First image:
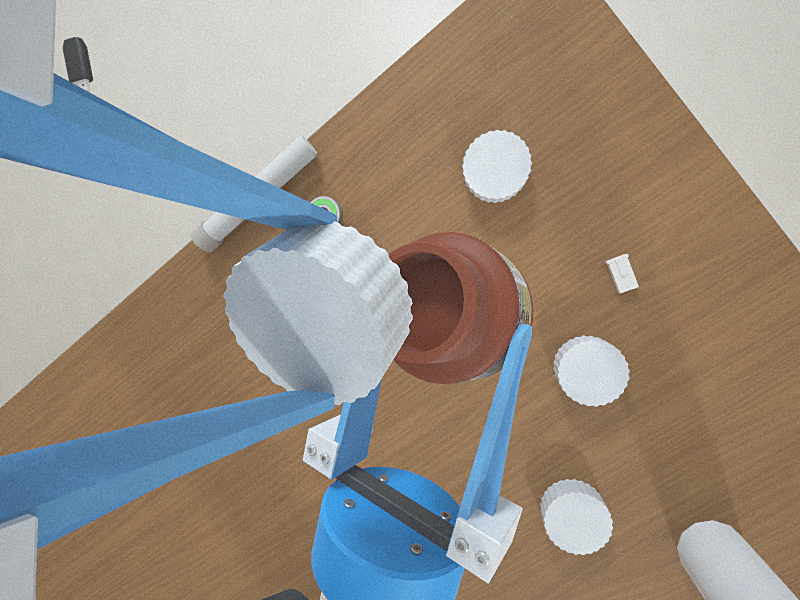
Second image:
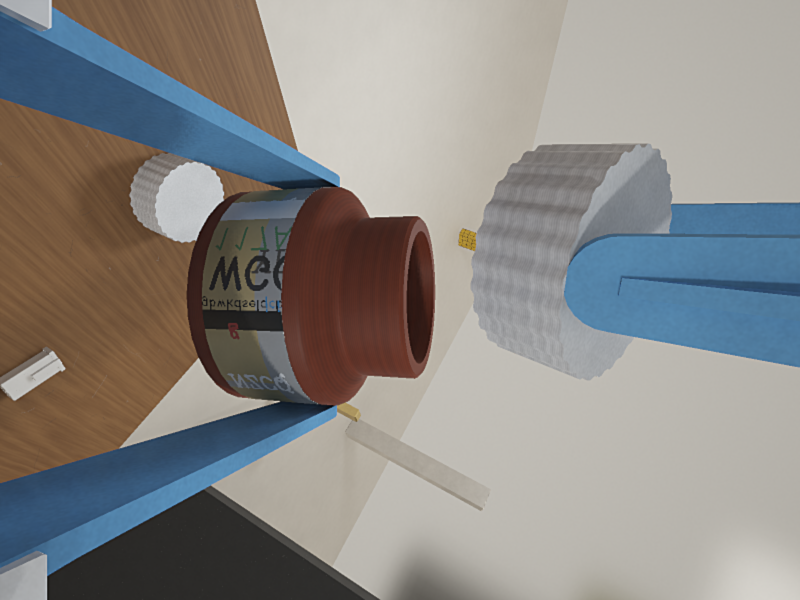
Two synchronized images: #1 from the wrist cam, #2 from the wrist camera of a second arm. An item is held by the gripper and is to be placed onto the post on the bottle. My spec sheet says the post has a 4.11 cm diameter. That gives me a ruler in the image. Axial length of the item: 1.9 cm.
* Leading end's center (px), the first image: x=336, y=297
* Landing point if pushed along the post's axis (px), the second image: x=418, y=253
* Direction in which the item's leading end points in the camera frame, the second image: [-0.66, -0.25, 0.71]
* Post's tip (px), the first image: x=415, y=301
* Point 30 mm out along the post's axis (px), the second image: x=545, y=299
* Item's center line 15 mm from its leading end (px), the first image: x=309, y=325
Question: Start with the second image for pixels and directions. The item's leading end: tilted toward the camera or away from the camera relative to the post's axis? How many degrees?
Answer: Away, 33°
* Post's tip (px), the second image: x=422, y=297
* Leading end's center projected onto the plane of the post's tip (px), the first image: x=385, y=305
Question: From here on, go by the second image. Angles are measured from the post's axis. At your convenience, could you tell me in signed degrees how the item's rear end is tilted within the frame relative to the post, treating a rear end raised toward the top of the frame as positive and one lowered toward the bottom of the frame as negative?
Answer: -12°
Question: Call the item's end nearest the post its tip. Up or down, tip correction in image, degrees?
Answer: Down 12°
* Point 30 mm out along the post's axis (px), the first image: x=366, y=290
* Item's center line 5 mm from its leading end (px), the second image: x=557, y=256
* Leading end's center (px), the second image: x=537, y=252
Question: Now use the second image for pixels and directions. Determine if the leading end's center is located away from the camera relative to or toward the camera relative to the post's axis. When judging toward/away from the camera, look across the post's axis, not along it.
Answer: Toward
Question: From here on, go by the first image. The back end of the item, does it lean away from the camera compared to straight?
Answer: No
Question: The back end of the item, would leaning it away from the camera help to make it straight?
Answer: Yes
